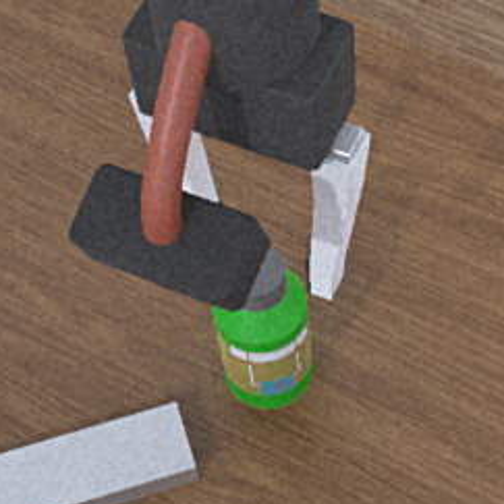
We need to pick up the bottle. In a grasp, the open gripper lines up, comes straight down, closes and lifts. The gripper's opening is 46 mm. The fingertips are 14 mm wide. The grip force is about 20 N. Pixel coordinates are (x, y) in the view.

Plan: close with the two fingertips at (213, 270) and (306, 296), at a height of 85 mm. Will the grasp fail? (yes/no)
no
